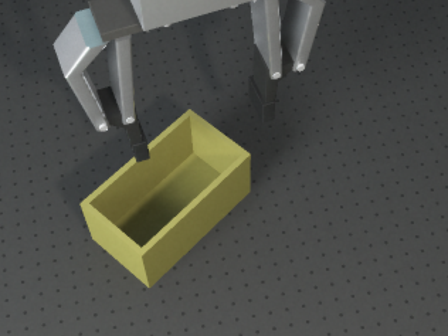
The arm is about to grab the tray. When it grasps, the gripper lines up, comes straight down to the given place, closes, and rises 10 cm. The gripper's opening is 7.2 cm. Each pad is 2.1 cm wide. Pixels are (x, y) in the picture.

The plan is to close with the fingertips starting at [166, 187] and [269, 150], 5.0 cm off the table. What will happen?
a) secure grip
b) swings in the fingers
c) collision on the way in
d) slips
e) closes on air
e
